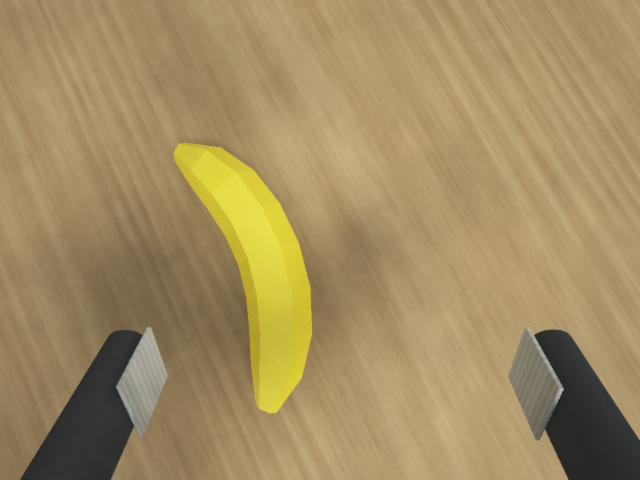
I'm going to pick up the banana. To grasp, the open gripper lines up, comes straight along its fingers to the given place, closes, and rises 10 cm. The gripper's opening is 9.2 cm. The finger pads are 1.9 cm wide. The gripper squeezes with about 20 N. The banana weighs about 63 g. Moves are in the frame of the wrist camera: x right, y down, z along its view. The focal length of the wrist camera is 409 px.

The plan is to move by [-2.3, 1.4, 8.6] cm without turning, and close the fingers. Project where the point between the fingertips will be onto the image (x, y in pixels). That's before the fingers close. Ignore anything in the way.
[278, 332]

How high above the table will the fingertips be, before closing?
1.2 cm

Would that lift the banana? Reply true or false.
true

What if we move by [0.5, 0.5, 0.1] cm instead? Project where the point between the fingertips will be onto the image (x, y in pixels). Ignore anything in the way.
[352, 371]
